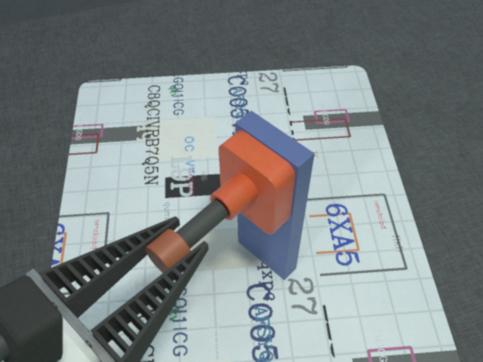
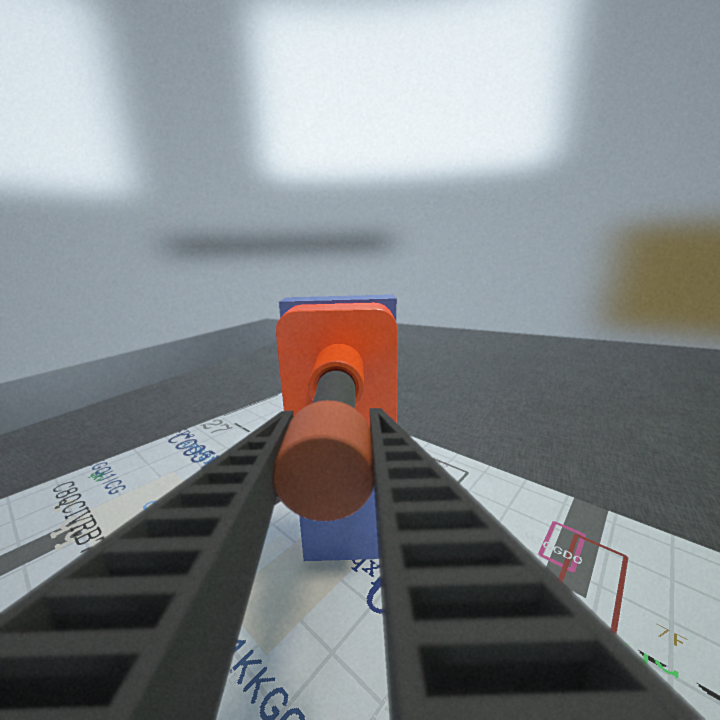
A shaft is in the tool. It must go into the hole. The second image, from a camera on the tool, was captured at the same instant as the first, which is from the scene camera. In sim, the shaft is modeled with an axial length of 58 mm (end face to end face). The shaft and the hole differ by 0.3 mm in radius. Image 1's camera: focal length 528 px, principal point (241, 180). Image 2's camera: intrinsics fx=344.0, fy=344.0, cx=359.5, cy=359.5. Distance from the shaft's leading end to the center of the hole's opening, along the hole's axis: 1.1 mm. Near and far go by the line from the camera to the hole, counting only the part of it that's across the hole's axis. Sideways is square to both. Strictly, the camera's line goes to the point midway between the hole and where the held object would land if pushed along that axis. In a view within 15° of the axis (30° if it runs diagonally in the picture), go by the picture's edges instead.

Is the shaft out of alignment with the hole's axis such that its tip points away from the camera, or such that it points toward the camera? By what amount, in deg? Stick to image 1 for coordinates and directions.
0°
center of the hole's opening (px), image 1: (221, 207)
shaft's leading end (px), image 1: (219, 208)
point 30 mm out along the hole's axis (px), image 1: (189, 234)
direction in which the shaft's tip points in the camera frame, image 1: [0.69, -0.59, 0.42]
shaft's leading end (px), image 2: (336, 388)
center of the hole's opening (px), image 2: (336, 387)
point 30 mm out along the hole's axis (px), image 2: (331, 422)
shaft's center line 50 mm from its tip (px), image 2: (326, 462)
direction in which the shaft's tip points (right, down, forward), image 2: [-0.01, -0.31, 0.95]
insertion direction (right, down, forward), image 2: [-0.01, -0.30, 0.95]
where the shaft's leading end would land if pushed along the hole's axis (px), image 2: (336, 387)
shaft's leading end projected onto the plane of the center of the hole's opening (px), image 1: (221, 207)
